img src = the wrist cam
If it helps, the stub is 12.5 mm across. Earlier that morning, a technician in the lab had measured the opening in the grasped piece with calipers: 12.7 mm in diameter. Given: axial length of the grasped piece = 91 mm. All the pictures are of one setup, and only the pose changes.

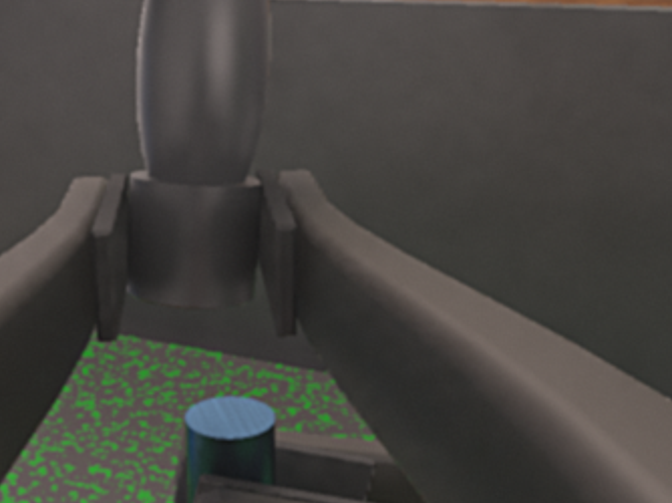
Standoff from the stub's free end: 19.5 mm

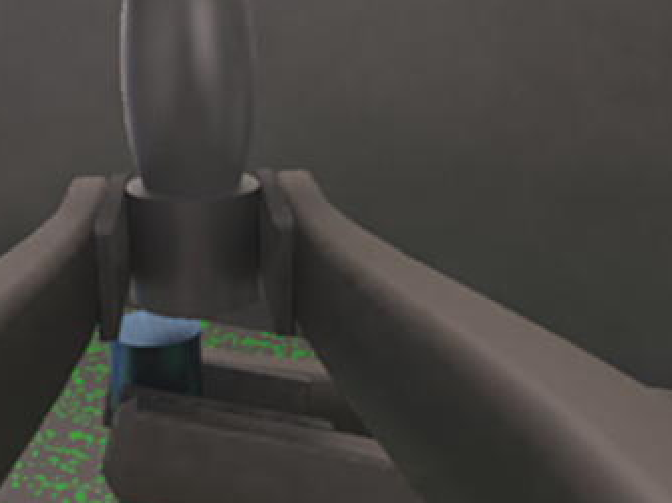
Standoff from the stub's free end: 4.2 mm
